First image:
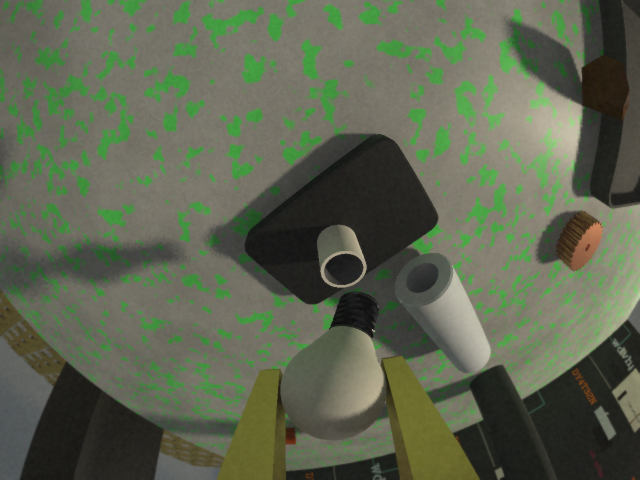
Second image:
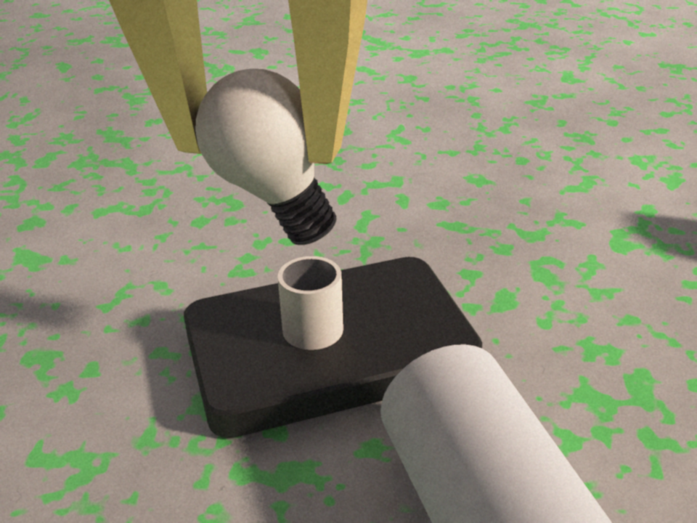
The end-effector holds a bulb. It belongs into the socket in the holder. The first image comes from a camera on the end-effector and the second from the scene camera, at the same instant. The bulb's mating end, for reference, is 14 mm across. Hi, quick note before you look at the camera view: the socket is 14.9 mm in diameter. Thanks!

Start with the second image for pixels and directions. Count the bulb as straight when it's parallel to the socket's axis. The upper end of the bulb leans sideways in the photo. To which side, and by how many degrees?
Left, 23.7°
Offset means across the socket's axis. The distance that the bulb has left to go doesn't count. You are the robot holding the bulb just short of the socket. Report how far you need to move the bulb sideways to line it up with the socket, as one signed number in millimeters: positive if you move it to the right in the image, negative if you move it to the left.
-2 mm
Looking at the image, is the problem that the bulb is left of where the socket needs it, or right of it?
It's right of it.
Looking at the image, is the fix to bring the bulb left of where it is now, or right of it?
The fix is to bring it left.
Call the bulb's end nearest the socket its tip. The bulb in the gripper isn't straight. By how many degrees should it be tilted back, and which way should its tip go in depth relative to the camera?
2.3°, tip away from the camera
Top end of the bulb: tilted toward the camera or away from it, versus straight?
Away
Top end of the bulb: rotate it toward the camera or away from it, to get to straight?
Toward
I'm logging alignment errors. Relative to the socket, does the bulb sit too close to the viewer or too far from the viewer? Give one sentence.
It sits too close to the viewer.
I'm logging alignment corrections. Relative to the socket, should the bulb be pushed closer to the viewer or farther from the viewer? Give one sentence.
It should be pushed farther from the viewer.
